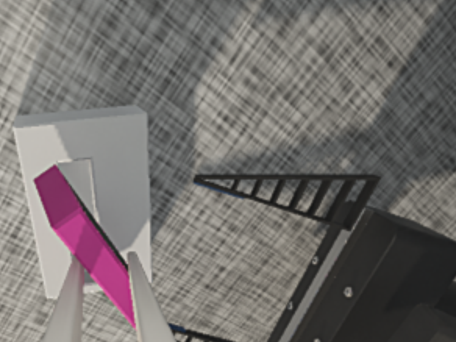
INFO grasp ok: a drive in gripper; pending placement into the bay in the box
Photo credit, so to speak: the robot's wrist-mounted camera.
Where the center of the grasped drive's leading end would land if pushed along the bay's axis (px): [82, 218]

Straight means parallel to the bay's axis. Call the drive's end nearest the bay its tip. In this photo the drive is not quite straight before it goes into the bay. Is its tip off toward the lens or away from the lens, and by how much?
Toward the lens, 3.4°

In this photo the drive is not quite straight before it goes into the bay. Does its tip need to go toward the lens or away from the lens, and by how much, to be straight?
Away from the lens, 3.4°
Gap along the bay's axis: 6.6 mm

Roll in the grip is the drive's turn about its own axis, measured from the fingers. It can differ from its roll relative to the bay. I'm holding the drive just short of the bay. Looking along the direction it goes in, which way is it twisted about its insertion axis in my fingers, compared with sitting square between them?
Counterclockwise

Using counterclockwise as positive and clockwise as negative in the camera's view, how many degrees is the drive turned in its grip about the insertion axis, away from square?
+26.5°
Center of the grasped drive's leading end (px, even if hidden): [83, 223]
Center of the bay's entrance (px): [83, 227]
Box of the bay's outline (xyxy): [59, 159, 103, 285]
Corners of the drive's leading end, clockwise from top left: [36, 179], [54, 166], [122, 260], [107, 270]

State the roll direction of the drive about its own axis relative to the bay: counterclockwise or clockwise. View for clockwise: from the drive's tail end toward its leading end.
Counterclockwise
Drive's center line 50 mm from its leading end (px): [110, 273]

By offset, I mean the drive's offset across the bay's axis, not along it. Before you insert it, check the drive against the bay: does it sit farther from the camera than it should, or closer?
Closer

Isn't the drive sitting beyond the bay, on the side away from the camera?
No

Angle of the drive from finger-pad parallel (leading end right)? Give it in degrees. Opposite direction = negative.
-14.2

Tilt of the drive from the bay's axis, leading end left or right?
Left

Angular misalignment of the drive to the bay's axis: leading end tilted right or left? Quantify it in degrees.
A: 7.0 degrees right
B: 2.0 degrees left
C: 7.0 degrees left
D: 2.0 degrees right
C
